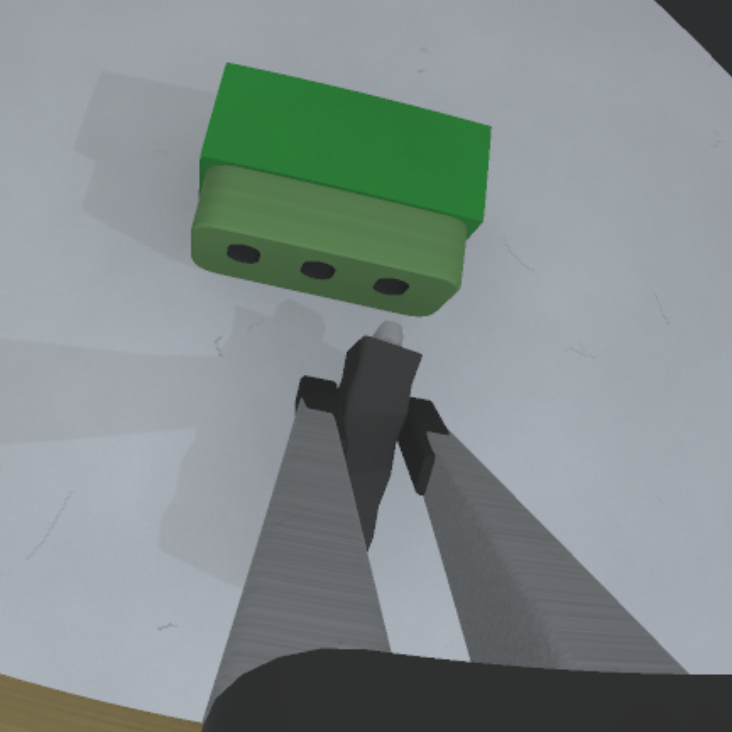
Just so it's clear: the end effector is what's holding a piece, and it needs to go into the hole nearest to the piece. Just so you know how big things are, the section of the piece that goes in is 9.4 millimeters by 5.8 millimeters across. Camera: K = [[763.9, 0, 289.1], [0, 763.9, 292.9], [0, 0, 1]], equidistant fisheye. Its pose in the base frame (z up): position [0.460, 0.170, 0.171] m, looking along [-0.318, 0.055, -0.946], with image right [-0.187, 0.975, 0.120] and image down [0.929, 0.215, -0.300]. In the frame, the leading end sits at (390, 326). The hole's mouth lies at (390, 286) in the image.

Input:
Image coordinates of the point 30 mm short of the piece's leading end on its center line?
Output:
(353, 459)
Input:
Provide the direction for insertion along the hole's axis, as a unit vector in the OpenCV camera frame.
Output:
[0.19, -0.93, 0.32]
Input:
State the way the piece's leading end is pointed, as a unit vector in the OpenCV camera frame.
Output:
[0.29, -0.90, 0.33]
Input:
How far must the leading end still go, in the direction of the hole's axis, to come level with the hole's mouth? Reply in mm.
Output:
8.1 mm
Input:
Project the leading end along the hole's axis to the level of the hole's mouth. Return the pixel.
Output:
(396, 291)
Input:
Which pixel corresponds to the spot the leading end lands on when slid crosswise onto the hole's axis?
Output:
(385, 321)
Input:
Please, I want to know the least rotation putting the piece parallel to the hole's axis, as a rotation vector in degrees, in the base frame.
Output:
[0, 1, 6]
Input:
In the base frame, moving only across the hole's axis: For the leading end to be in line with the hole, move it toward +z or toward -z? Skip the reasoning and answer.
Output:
+z
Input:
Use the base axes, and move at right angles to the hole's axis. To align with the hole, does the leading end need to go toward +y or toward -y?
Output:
-y
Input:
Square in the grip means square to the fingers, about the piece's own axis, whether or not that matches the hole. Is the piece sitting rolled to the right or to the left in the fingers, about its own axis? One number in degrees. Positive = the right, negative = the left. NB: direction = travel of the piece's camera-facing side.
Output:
4
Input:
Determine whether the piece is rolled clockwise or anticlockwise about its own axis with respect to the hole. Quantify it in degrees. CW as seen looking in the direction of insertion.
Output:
Clockwise, 2°
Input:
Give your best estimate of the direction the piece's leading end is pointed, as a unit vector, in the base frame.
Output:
[-0.99, 0.11, -0.01]
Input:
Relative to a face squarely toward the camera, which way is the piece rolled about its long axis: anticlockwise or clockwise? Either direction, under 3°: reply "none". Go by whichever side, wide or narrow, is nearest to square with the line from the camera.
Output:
Clockwise
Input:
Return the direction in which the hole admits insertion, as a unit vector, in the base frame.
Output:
[-1.00, 0.00, 0.00]
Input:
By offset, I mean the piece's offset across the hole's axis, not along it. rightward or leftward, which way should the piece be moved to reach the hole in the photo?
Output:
leftward
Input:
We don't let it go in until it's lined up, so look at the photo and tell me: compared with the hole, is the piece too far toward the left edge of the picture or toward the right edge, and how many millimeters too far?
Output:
Toward the right edge, 1.3 mm
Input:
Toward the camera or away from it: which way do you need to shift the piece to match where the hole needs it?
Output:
Toward
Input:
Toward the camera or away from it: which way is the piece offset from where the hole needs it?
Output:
Away
